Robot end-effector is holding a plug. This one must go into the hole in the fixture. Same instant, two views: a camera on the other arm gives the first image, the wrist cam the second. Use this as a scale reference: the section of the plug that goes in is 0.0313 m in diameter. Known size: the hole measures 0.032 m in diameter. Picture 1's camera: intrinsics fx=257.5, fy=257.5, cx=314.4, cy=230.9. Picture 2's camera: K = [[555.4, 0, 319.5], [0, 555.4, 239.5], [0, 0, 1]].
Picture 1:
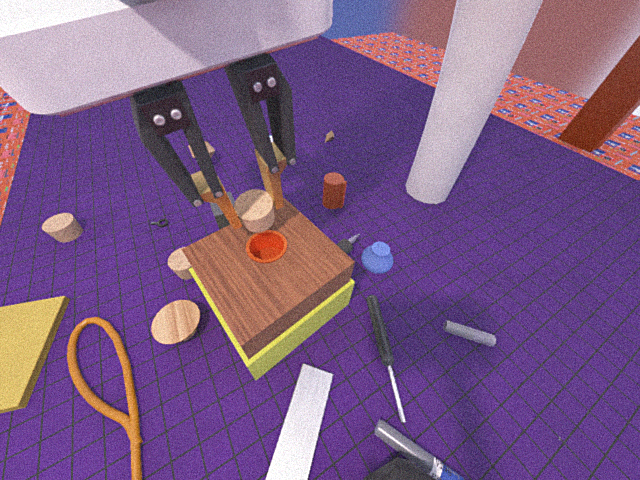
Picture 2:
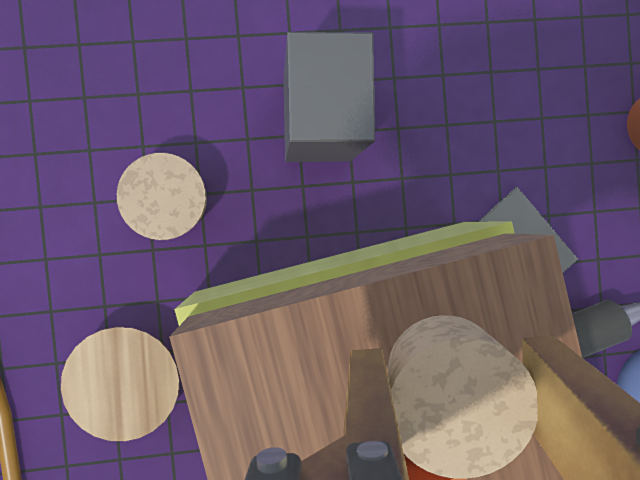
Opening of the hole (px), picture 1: (266, 245)
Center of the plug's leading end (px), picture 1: (259, 219)
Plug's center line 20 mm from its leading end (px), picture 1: (254, 206)
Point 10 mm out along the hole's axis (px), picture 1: (265, 238)
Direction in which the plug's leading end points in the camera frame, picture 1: [0.02, 0.51, 0.86]
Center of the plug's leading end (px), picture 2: (443, 368)
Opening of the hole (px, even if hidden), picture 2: (423, 433)
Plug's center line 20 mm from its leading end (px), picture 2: (459, 403)
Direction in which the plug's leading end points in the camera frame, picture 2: [0.03, -0.17, 0.99]
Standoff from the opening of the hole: 13 mm
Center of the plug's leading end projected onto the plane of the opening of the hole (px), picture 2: (429, 356)
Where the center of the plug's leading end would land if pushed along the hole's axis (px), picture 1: (260, 228)

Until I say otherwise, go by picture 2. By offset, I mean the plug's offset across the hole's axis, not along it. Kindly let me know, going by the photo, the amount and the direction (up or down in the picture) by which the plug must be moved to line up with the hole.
Down, 22 mm

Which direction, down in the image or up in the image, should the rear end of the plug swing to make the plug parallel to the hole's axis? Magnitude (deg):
Up, 8.2 degrees

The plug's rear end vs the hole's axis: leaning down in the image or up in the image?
Down

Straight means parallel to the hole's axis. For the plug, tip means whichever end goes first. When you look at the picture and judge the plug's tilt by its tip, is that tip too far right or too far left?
The tip is too far right.

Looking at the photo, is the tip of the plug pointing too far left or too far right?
It's pointing too far right.

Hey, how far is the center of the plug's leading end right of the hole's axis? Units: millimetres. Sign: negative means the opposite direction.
1

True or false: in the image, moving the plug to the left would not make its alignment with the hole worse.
True

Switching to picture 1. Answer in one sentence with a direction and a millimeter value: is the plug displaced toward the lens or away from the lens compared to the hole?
It is displaced 22 mm away from the lens.
